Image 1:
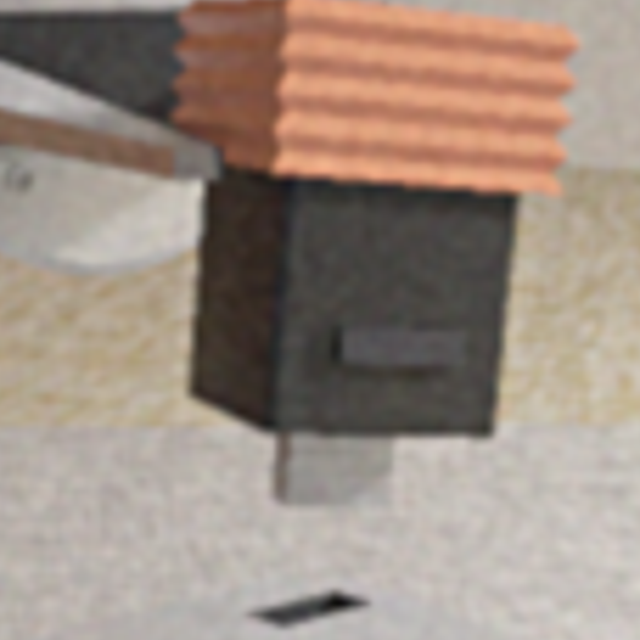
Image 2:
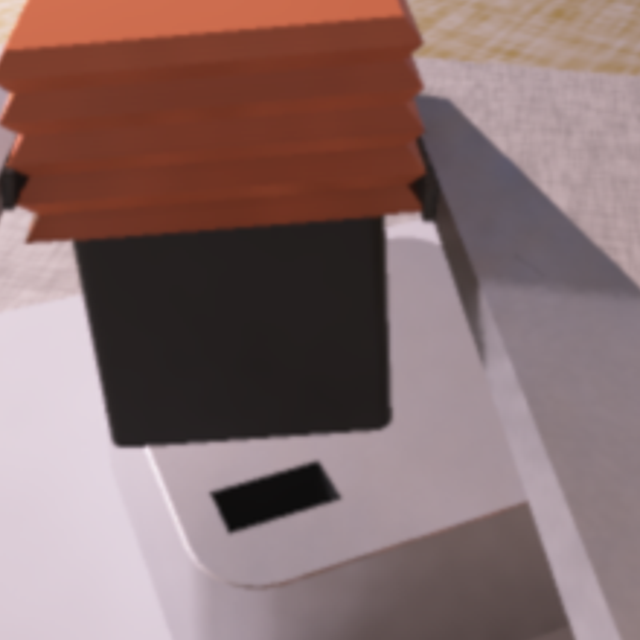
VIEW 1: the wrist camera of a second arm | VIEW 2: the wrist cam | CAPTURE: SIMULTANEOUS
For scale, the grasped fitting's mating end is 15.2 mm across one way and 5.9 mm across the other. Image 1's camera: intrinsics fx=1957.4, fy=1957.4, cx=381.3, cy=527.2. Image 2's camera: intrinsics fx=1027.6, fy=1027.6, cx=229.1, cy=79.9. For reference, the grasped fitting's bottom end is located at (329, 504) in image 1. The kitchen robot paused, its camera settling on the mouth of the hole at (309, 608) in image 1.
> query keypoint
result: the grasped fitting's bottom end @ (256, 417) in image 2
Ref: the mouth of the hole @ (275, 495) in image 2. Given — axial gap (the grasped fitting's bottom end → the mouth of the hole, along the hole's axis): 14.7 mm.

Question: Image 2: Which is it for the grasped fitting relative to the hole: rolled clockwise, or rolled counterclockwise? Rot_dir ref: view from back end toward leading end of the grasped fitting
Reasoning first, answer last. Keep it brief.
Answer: Across its leading end, its midline runs from (204, 421) to (308, 413)
Matched to the hole, that would run from (207, 434) to (304, 400)
So it's rolled about 20° clockwise
So: Clockwise
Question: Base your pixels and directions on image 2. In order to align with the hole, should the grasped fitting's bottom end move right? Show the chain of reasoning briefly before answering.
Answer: Leading end at (256, 417), hole at (275, 495)
Gap along the axis ≈ 14.7 mm
Pushed straight in, it lands at (256, 498)
Its miss has a component of 19.1 px left
Scale that way ≈ 7.0 px/mm
Offset = 19.1 / 7.0 = 2.7 mm
So: Yes
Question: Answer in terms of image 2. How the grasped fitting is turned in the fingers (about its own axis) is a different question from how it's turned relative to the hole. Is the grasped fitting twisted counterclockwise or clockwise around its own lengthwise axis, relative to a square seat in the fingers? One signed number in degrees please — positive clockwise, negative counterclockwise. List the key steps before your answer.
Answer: Across its leading end, its midline runs from (204, 421) to (308, 413)
Square in the fingers, that would run from (204, 420) to (308, 414)
So it's rolled about 1° counterclockwise
So: -1
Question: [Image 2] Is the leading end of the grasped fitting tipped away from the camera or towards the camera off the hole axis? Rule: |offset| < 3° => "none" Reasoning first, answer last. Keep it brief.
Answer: If it were straight, the grasped fitting would be seen about 48° from end-on
It's seen about 46° from end-on
Its back end leans 48 - 46 = 2° towards the camera, so its leading end points away from the camera
So: none
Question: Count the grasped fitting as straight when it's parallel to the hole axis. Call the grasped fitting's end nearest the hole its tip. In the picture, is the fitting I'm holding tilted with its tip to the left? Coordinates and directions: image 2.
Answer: No
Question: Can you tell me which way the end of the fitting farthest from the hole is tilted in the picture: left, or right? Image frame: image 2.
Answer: Left
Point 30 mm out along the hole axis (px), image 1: (315, 397)
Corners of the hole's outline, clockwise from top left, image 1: (243, 613), (334, 589), (374, 603), (282, 628)
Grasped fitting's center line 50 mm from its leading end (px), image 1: (362, 135)
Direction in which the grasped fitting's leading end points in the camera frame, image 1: [-0.09, 0.97, 0.20]
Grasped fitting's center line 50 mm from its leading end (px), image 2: (220, 94)
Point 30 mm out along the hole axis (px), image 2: (276, 324)
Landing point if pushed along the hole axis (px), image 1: (326, 605)
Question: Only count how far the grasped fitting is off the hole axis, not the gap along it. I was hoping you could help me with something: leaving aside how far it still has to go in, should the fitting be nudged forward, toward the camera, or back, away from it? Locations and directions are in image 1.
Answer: forward
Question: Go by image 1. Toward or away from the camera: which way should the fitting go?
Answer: Toward the camera
